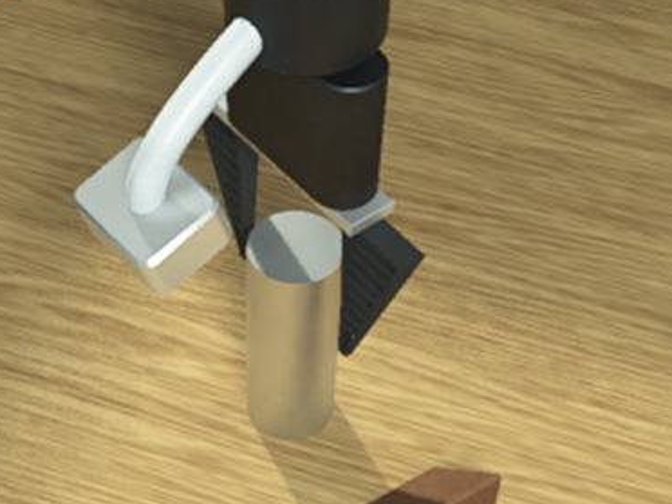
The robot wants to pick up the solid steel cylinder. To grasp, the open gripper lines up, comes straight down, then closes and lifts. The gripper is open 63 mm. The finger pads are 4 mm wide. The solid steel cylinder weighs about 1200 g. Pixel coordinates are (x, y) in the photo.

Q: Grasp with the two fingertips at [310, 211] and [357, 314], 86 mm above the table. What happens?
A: It slips out as the fingers close.
